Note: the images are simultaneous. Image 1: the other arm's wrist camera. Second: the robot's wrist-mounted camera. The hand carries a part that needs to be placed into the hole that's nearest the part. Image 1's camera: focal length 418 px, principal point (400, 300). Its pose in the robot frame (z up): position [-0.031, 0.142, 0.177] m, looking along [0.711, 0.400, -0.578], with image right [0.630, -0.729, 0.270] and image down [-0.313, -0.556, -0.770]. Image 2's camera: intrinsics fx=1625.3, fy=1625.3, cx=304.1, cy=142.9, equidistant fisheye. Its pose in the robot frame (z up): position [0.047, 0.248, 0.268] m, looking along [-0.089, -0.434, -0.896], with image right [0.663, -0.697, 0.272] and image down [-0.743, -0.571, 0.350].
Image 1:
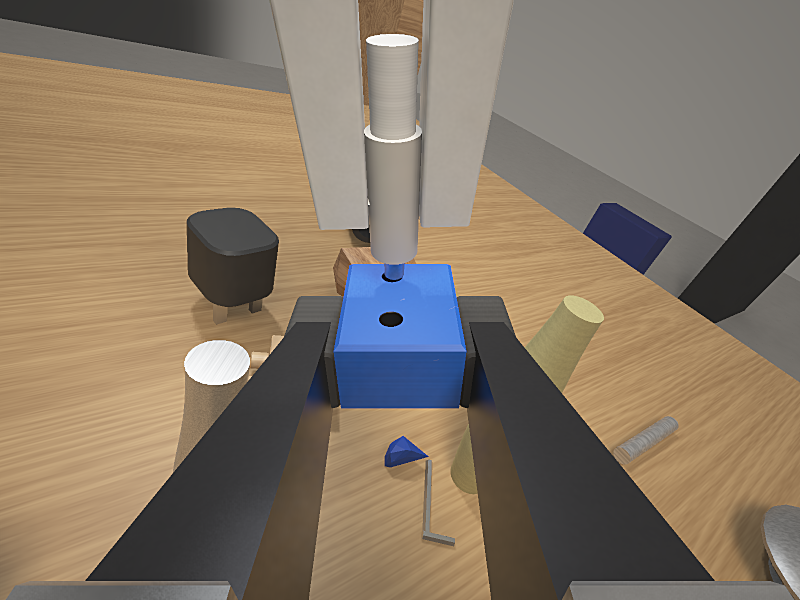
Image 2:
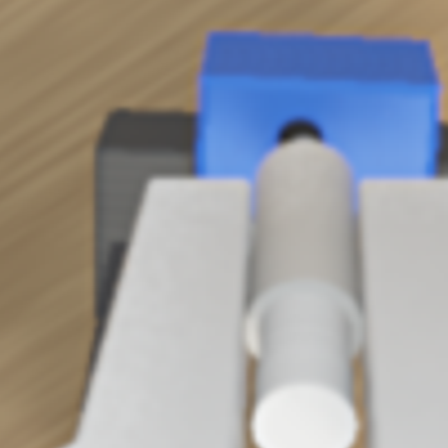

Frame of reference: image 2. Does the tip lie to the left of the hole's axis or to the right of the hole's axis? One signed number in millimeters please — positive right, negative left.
0
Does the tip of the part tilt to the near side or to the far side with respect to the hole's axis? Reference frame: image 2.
Near side
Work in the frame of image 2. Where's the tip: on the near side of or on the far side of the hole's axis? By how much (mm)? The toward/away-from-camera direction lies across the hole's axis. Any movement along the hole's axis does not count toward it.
Far side, 1 mm
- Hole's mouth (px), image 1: (392, 276)
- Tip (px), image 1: (394, 273)
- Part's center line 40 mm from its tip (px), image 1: (392, 59)
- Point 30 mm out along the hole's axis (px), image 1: (390, 129)
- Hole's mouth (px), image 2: (300, 139)
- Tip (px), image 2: (304, 156)
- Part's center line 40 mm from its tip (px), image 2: (304, 406)
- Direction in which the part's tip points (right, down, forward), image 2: [0.00, -0.45, 0.89]
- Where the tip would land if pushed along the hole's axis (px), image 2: (304, 151)
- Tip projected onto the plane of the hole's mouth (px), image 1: (394, 279)
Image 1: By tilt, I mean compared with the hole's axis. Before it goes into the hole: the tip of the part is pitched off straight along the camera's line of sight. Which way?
Away from the lens
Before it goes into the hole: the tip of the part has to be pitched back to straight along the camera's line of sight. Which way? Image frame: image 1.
Toward the lens
